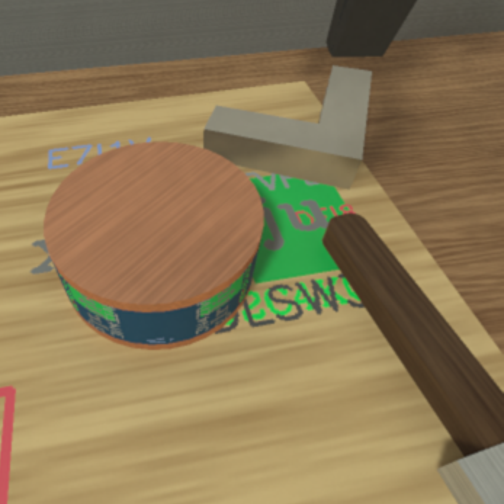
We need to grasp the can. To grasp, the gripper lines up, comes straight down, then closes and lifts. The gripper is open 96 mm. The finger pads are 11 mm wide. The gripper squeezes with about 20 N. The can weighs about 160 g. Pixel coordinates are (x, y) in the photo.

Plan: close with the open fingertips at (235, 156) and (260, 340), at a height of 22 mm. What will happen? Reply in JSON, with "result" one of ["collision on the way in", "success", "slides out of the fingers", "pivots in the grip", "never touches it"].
{"result": "slides out of the fingers"}
